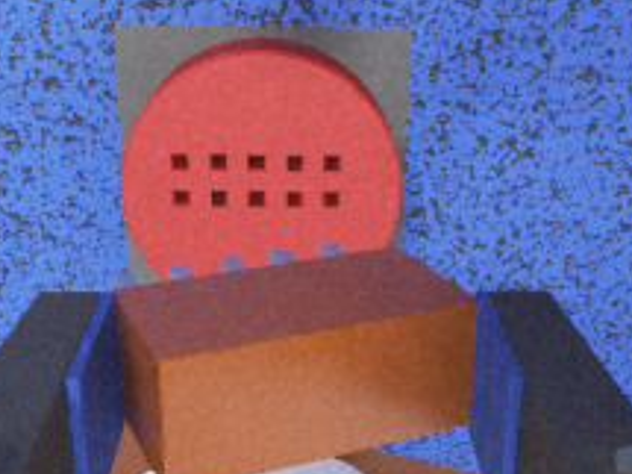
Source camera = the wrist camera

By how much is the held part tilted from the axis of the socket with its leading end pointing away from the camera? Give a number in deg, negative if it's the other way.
5
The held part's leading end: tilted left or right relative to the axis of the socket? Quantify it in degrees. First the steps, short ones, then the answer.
Leading end at (229, 289)
30 mm back along its center line: (309, 372)
If it were straight, that would be at (213, 388)
The difference has a component of 92.4 px right
At about 8.15 px/mm, that's 92.4 / 8.15 = 11.3 mm
Its tail end leans asin(11.3 / 30) = 22° that way, so its leading end points left
Answer: 22° left
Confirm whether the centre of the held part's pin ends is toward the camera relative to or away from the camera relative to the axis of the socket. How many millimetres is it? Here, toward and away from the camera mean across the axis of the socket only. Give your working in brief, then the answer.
Leading end at (229, 289), socket at (256, 181)
Gap along the axis ≈ 63.8 mm
Pushed straight in, it lands at (247, 167)
Its miss has a component of 12.9 px toward the camera
Scale that way ≈ 4.56 px/mm
Offset = 12.9 / 4.56 = 2.8 mm
Answer: 2.8 mm toward
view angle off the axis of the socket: 18°
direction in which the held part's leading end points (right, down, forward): [-0.40, -0.31, 0.86]
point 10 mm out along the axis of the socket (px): (254, 196)
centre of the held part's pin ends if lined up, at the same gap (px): (241, 308)
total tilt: 23°
